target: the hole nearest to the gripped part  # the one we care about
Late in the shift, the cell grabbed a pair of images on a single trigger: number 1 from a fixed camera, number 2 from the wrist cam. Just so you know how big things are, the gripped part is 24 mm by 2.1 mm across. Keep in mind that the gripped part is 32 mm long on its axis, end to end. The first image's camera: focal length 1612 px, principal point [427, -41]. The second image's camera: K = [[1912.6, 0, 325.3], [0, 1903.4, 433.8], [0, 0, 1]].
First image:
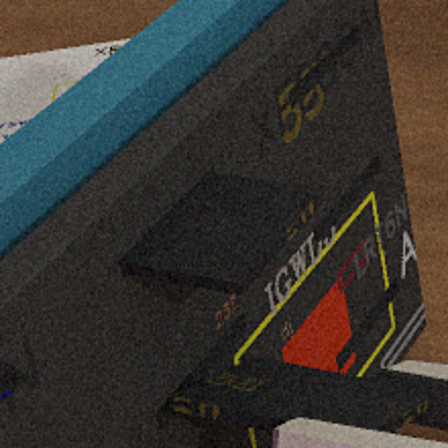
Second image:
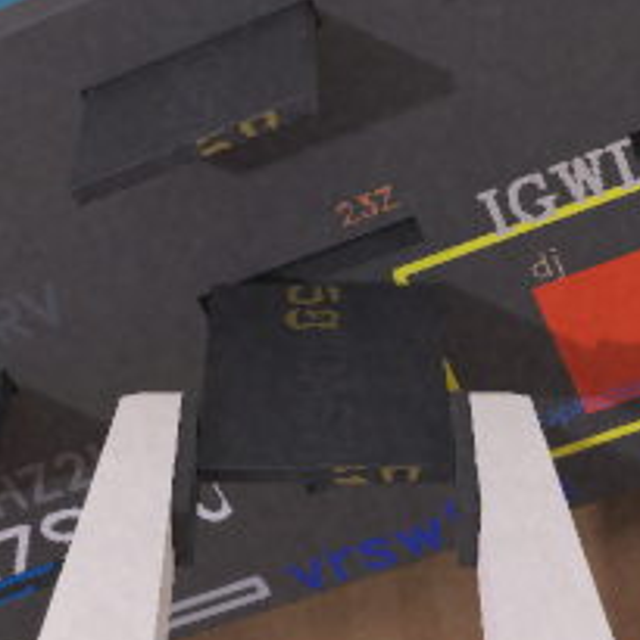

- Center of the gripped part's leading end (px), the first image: [214, 381]
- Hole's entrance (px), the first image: [203, 369]
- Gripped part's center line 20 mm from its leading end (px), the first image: [328, 405]
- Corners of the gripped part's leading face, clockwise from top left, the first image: [169, 395], [255, 356], [254, 369], [168, 409]
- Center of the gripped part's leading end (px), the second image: [324, 291]
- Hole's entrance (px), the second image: [309, 269]
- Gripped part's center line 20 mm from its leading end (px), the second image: [325, 400]
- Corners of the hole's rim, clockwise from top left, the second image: [195, 297], [414, 215], [426, 240], [209, 321]
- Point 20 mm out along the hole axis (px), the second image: [309, 376]
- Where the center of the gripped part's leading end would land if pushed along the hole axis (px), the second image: [324, 285]
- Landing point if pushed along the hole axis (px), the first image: [207, 380]
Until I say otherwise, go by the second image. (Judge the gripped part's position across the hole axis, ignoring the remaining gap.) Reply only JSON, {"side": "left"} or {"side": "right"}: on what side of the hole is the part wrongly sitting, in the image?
{"side": "right"}
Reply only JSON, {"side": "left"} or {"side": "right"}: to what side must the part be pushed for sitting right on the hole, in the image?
{"side": "left"}
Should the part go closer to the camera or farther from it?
Closer
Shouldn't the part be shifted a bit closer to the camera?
Yes
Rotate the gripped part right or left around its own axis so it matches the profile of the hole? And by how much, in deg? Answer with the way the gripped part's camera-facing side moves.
Left, 24°
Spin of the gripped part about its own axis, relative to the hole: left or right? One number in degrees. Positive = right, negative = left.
24
